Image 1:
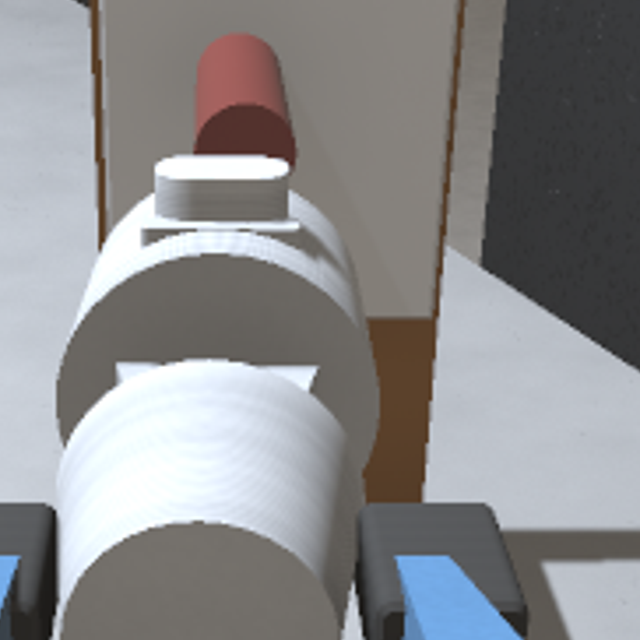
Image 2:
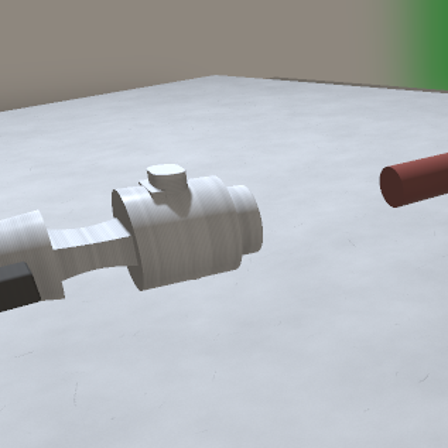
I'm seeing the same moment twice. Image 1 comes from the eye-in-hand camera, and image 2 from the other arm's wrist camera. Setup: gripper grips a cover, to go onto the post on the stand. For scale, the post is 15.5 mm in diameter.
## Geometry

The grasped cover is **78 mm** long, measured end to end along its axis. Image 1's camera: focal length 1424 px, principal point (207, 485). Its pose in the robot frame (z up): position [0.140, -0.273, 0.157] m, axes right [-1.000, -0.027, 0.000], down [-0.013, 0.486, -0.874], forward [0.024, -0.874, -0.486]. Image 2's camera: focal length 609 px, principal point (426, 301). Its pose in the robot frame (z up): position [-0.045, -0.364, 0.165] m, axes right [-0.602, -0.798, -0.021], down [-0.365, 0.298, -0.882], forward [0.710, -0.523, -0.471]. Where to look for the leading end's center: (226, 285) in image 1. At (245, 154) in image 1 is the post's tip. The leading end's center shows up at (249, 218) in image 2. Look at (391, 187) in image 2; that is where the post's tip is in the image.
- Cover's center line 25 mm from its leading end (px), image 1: (220, 362)
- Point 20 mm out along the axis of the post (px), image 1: (248, 195)
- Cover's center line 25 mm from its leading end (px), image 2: (170, 233)
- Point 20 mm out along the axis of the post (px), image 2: (345, 199)
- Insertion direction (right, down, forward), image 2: [0.78, -0.31, 0.54]
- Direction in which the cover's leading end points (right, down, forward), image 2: [0.80, -0.25, 0.54]
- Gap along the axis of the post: 54.7 mm
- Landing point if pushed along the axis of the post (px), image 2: (385, 184)
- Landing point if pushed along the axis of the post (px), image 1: (222, 153)
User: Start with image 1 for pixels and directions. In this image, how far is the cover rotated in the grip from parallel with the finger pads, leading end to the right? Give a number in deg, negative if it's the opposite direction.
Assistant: 2
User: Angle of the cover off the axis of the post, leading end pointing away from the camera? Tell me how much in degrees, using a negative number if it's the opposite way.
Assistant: 3
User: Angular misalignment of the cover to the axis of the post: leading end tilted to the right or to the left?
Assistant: Right
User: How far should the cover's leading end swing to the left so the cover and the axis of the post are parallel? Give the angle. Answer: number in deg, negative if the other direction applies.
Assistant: 2
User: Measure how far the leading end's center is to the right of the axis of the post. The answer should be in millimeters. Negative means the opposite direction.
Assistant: -3.5
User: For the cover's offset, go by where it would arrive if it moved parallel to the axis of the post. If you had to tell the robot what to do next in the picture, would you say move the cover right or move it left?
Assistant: I'd say move it right.
